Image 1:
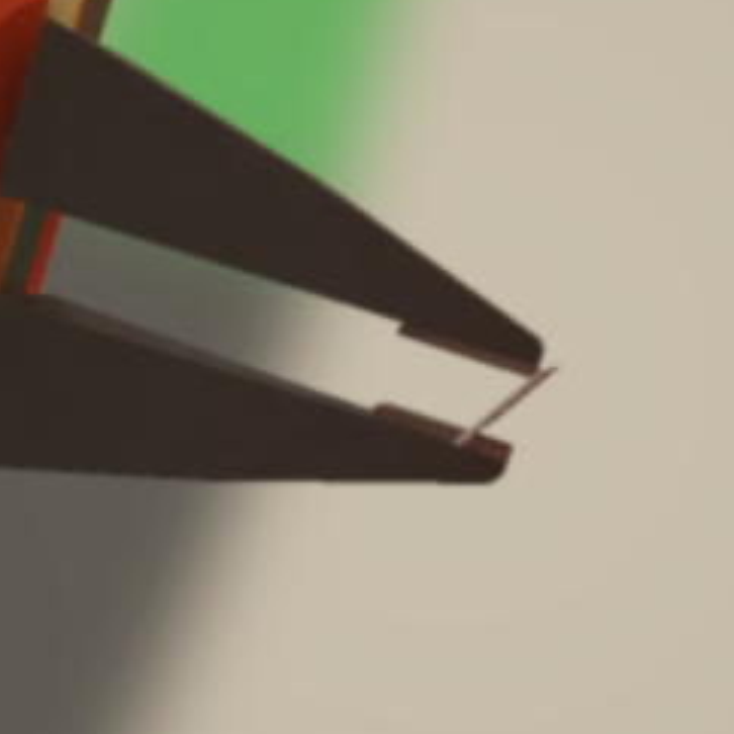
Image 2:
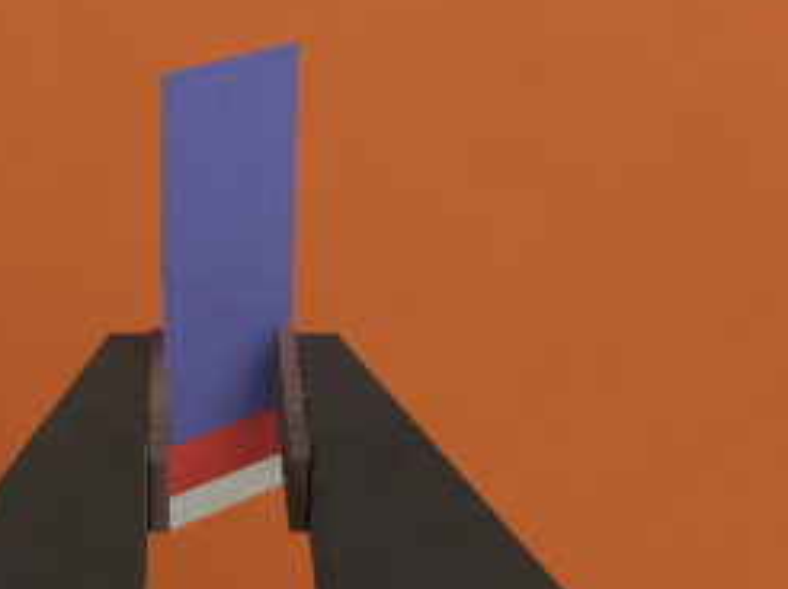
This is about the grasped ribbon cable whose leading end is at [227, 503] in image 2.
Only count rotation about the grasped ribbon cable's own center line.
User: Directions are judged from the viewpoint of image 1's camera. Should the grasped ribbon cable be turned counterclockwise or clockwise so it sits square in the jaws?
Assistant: Counterclockwise

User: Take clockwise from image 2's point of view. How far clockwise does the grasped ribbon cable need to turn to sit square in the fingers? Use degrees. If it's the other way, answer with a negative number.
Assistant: 32

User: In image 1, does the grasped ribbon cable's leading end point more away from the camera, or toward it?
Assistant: Toward

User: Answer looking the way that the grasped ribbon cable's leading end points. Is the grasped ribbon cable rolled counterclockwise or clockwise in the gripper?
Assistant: Counterclockwise

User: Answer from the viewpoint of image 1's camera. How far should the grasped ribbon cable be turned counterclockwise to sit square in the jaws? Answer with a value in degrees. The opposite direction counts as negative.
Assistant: 32
